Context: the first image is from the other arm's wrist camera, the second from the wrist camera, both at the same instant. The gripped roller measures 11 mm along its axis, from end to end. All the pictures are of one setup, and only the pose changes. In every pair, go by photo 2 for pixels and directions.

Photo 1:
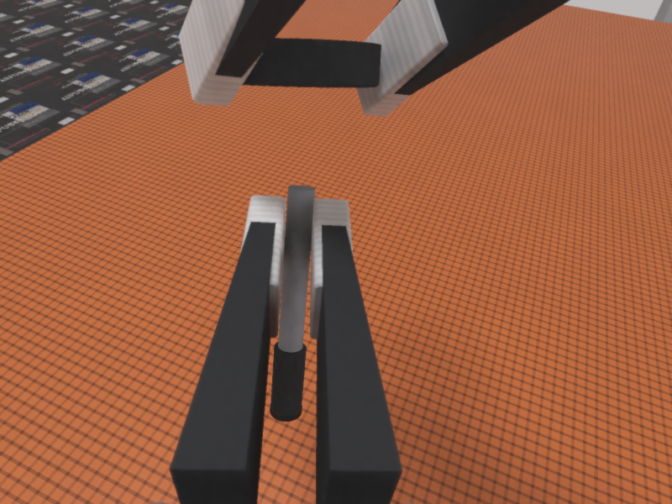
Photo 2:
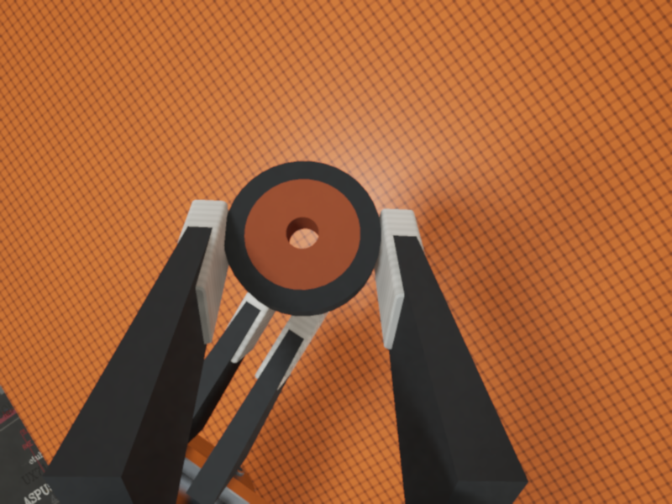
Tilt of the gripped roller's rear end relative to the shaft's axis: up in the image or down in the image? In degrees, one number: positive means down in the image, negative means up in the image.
0
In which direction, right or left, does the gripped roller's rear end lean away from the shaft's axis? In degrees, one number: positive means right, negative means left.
-5
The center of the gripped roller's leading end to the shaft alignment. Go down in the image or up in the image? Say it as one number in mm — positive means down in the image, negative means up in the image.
4.0
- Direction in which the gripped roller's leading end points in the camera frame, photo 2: [0.01, 0.28, 0.96]
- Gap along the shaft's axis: 29.1 mm

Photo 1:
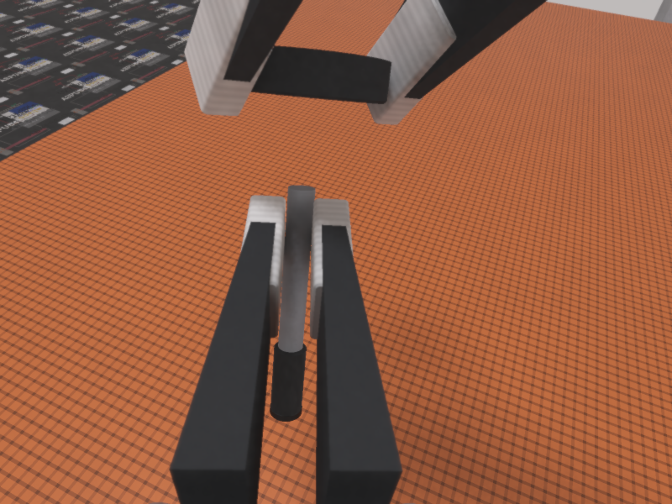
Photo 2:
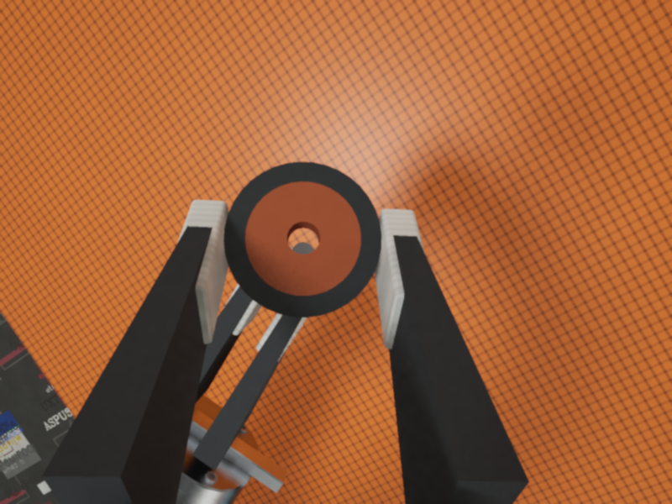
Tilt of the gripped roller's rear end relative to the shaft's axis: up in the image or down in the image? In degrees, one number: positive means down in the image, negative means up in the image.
0
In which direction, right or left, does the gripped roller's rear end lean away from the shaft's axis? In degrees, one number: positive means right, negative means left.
0
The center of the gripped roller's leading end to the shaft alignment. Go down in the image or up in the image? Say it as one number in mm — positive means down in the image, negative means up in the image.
0.0
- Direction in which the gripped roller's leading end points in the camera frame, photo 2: [-0.07, 0.14, 0.99]
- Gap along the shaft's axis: 26.1 mm

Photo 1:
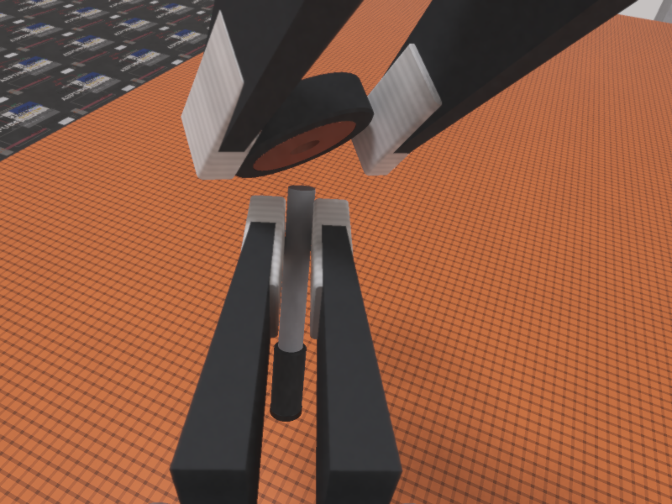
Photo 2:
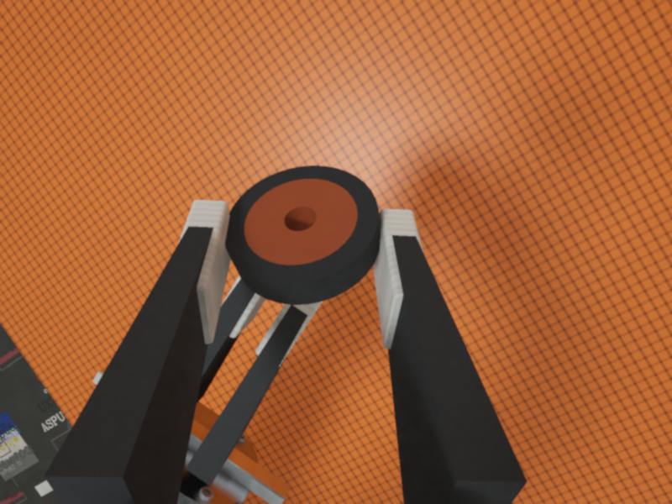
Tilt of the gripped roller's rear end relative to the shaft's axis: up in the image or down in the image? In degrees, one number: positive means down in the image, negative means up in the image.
-31
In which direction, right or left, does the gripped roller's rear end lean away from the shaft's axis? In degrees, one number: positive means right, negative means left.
-12
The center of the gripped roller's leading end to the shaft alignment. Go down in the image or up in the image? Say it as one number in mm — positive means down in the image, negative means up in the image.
-0.1
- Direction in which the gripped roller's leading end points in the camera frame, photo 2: [0.14, 0.62, 0.77]
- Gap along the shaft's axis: 11.9 mm

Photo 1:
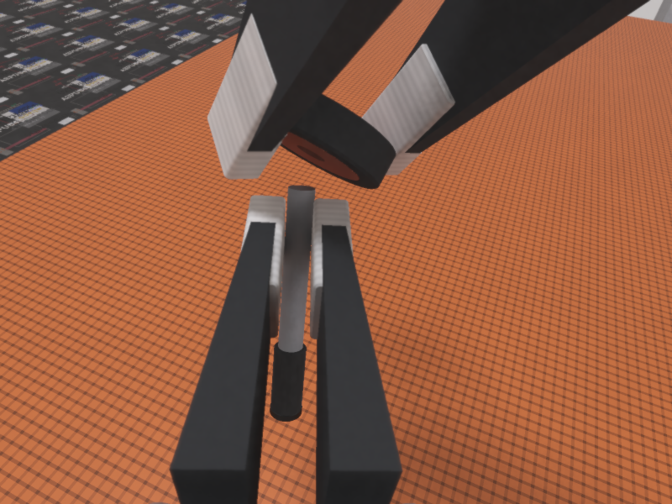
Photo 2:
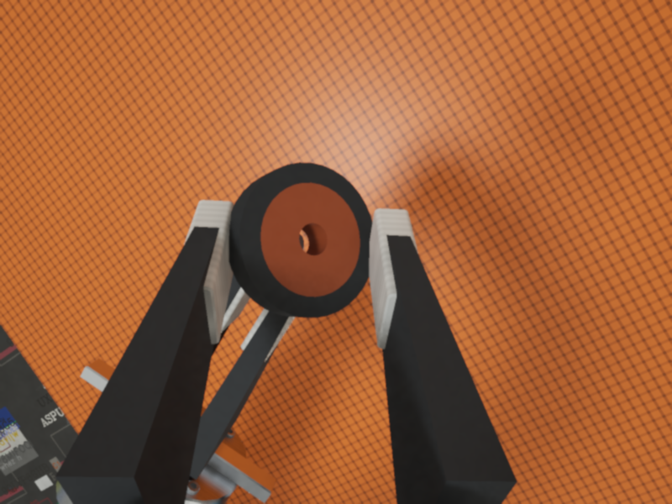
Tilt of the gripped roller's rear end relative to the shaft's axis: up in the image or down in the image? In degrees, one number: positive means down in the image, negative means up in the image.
1
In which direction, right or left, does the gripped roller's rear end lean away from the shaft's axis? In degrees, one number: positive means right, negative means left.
29
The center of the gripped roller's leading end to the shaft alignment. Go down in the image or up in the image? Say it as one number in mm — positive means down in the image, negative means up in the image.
-1.3
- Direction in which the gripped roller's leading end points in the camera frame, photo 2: [-0.54, 0.09, 0.84]
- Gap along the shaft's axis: 10.4 mm

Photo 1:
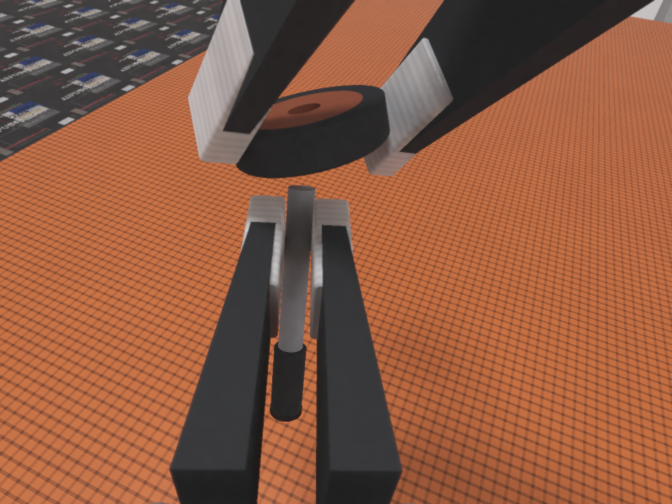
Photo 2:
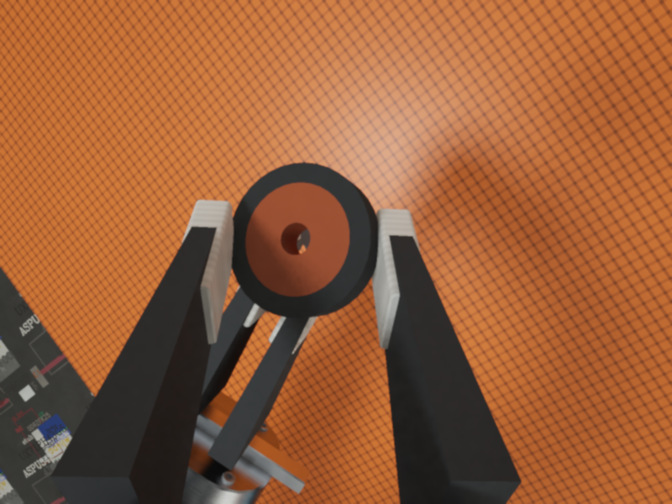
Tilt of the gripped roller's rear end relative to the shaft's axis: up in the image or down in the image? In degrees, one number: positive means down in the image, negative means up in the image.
1
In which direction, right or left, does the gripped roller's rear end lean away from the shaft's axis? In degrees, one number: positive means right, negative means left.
-21
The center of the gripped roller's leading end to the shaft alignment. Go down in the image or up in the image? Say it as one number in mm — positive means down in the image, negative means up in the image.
-4.2
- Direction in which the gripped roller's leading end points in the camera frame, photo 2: [0.36, 0.12, 0.93]
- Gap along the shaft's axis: 12.8 mm

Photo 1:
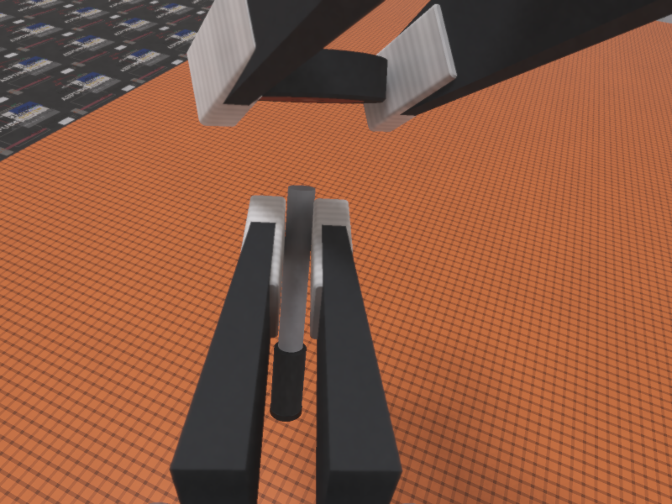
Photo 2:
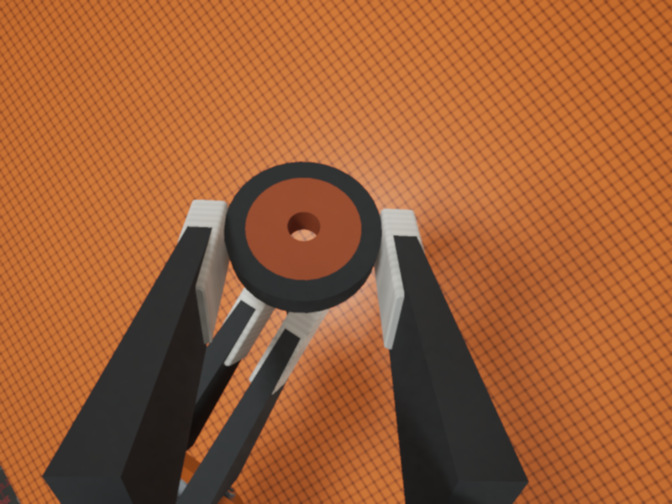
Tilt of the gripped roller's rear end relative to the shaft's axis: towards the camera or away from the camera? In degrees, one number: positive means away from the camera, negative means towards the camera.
5
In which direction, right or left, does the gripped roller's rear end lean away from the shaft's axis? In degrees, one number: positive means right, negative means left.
-1
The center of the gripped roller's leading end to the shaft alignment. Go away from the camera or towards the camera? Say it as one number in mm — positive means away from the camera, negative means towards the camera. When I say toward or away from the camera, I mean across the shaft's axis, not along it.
-1.2
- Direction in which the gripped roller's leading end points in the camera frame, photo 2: [-0.06, 0.44, 0.90]
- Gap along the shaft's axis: 25.1 mm
